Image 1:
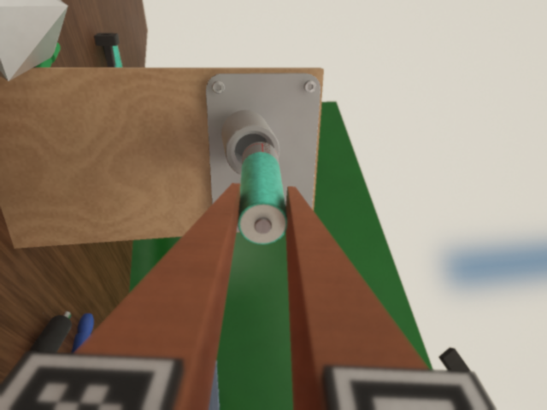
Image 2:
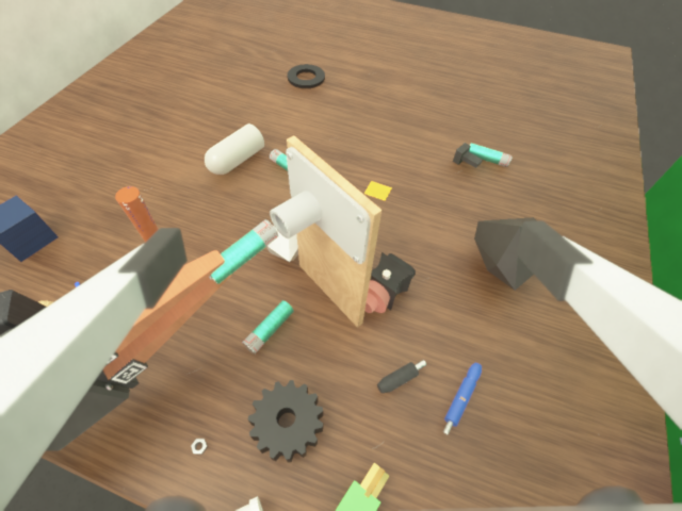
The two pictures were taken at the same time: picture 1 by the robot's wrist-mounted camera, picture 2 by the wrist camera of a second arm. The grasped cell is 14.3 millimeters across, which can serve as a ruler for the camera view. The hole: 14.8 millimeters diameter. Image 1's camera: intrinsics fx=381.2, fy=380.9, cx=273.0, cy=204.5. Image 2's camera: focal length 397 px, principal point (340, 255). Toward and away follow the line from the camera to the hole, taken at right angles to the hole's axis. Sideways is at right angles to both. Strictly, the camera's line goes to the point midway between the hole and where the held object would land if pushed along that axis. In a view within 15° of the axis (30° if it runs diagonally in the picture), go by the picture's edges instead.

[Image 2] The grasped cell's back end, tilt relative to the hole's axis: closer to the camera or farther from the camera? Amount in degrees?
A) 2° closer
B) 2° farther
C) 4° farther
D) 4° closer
C
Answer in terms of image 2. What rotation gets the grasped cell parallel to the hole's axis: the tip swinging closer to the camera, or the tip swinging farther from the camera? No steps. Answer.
farther
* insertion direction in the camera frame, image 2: [0.76, -0.52, 0.39]
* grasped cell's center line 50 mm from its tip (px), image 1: (262, 224)
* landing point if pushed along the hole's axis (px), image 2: (279, 223)
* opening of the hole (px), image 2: (279, 224)
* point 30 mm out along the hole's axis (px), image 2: (241, 247)
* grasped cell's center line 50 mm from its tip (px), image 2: (210, 276)
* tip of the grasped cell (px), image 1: (260, 158)
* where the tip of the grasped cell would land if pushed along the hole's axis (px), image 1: (257, 153)
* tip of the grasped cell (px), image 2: (272, 228)
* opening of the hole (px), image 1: (253, 152)
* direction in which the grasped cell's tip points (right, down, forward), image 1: [-0.05, -0.48, 0.87]
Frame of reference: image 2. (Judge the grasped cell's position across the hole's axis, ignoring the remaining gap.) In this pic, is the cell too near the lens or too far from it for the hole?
Too near
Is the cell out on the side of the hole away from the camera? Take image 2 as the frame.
No
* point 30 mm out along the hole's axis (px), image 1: (264, 179)
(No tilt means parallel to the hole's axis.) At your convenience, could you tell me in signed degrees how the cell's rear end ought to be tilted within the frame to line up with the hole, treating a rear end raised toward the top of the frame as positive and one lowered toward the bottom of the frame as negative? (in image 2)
+7°
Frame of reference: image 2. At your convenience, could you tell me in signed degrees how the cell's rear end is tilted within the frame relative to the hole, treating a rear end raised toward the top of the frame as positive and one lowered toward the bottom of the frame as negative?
-7°
